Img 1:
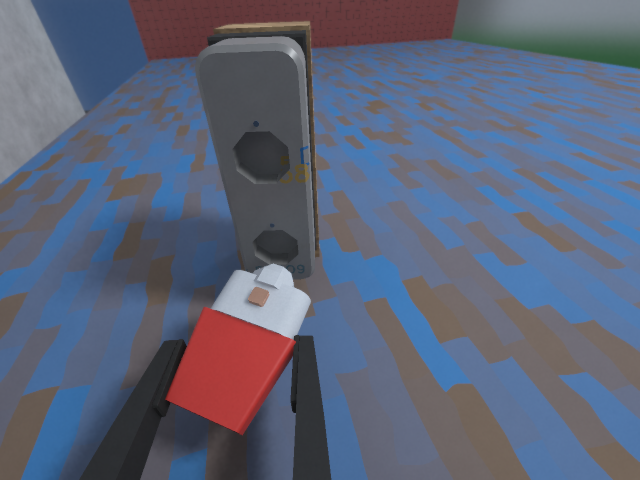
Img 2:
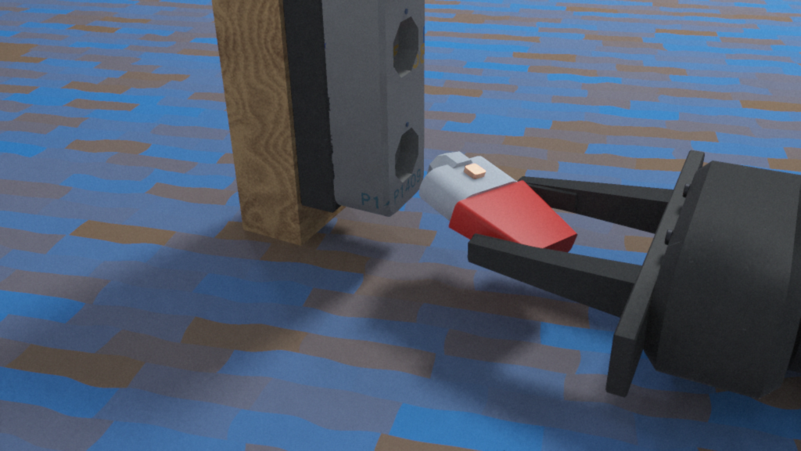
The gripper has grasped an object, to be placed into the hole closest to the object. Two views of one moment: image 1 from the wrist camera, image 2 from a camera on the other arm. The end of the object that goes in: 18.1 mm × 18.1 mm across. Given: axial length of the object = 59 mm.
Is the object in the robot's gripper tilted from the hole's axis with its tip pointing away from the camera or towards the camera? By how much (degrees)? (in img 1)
17° towards
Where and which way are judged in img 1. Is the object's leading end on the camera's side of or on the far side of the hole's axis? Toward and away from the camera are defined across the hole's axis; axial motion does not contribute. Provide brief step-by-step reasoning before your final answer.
Img 1: tip at [279, 272], hole at [275, 248]
Img 2: tip at [438, 166], hole at [407, 155]
Let g be the gap along the axis, d the offset away from img 1's camera, and s the offset to the right in img 1
s ≈ 3.1 mm
In img 1 it looks 10.3 mm out along the axis: 0.64 g + 0.76 d - 0.01 s = 10.3
In img 2 it looks 13.0 mm out along the axis: 0.91 g + 0.11 d + 0.39 s = 13.0
Solving: g = 12.6 mm, d = 3.0 mm
So: Far side
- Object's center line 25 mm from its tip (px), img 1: [252, 323]
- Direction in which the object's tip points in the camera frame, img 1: [0.34, -0.74, 0.58]
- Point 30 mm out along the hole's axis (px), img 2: [477, 169]
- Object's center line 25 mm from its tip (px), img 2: [482, 200]
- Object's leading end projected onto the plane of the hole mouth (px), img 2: [409, 160]
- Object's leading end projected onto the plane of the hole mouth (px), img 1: [281, 253]
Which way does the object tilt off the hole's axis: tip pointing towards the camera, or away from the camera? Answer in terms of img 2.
Away
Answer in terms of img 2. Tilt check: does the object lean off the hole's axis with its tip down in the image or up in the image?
Up
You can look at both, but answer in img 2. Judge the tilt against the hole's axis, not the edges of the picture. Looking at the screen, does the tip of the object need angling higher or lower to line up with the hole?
Lower
